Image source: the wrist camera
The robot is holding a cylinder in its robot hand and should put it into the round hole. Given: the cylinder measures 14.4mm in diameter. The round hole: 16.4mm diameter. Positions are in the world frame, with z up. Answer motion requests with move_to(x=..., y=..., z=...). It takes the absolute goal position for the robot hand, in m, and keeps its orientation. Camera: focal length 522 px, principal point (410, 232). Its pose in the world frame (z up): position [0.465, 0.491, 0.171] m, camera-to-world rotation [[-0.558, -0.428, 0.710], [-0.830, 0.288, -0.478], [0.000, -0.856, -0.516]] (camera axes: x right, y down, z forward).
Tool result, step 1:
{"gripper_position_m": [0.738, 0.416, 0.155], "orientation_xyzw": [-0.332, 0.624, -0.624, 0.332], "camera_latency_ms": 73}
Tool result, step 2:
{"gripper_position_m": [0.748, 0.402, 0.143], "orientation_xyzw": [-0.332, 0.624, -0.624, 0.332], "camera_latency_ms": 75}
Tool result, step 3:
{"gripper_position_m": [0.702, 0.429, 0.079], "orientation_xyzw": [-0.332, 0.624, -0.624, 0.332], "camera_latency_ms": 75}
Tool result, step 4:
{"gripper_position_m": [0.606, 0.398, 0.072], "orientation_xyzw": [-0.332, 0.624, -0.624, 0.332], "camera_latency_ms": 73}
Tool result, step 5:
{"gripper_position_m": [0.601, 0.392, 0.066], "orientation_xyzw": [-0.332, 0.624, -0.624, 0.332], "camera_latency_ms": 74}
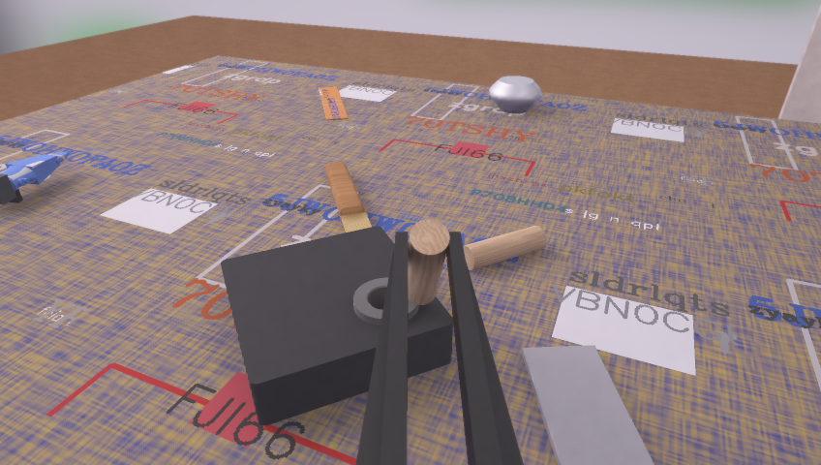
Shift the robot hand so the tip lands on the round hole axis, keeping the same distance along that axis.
move_to(x=0.609, y=0.405, z=0.066)
